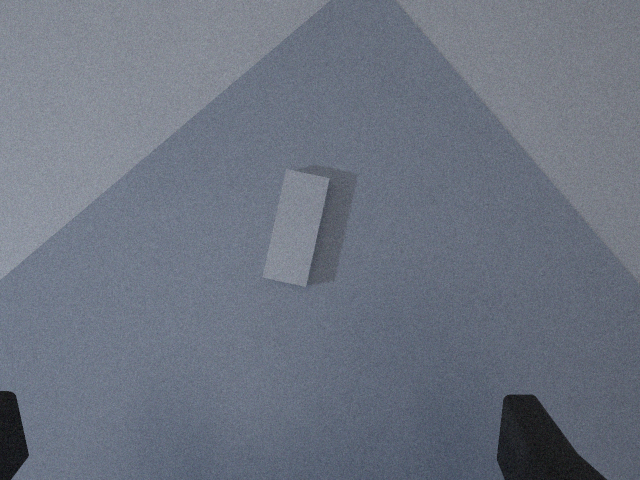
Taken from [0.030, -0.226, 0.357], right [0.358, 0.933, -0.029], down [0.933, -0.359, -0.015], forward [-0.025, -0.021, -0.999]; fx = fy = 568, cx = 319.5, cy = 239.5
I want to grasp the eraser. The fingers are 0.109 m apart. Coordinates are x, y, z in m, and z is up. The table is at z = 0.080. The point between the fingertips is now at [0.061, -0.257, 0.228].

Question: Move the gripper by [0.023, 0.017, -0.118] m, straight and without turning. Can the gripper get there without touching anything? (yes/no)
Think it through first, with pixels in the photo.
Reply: Path of the gripper's tip: [258, 427] to [351, 379]
Height above the table: 0.148 m to 0.030 m
Nothing is in the way.
Answer: yes
